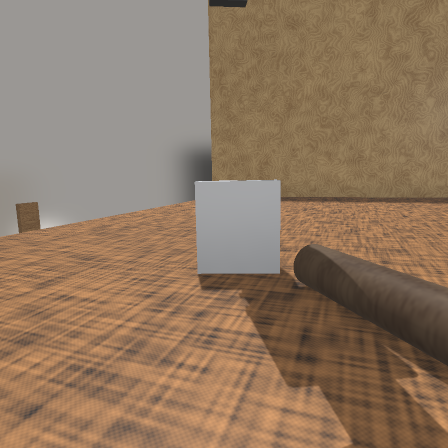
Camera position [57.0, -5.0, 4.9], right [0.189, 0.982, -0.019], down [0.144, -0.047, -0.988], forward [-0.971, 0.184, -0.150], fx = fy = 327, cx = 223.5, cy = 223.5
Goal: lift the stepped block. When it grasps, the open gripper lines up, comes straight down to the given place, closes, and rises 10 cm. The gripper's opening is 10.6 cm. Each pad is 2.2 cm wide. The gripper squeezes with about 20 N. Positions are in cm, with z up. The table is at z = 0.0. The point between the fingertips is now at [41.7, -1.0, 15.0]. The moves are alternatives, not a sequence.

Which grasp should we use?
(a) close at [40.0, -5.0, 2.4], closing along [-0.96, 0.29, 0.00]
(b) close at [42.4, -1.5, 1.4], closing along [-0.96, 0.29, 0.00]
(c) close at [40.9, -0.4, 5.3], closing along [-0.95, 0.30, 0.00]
(b)

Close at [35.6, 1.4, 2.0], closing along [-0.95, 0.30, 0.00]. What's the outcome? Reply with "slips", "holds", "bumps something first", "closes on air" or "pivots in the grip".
bumps something first

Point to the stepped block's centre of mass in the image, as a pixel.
[238, 234]

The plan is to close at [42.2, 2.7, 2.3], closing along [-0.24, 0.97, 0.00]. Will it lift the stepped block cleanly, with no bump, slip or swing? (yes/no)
no
